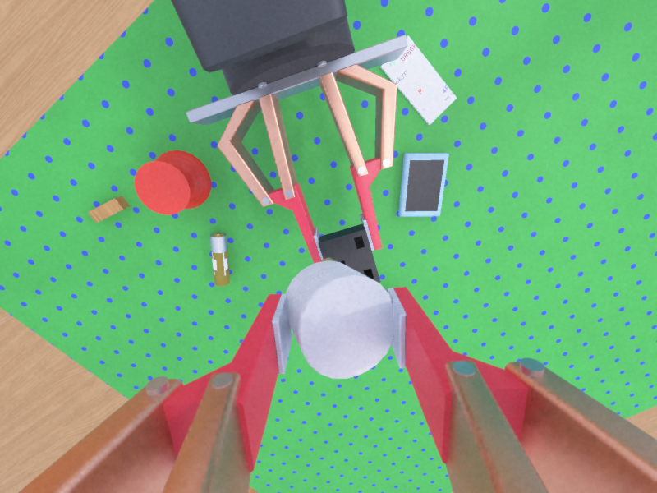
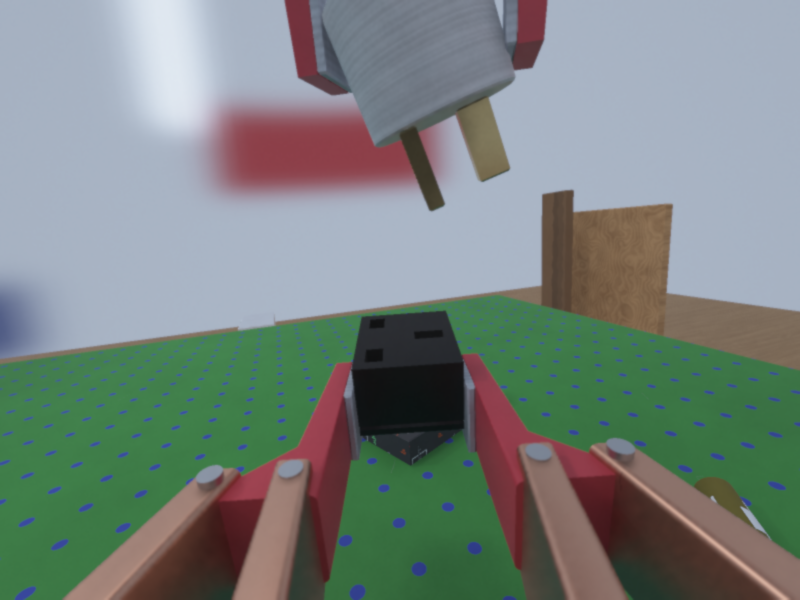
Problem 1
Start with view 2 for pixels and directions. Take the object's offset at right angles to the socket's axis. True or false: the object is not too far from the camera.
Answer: True

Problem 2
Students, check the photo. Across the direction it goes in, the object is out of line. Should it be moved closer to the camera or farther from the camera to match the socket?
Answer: Farther

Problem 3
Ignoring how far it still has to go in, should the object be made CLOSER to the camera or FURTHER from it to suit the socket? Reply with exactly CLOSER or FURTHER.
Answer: FURTHER

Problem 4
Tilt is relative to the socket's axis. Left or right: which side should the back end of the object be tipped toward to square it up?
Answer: Right

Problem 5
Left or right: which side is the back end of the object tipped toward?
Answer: Left

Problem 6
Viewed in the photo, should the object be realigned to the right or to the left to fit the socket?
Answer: Left
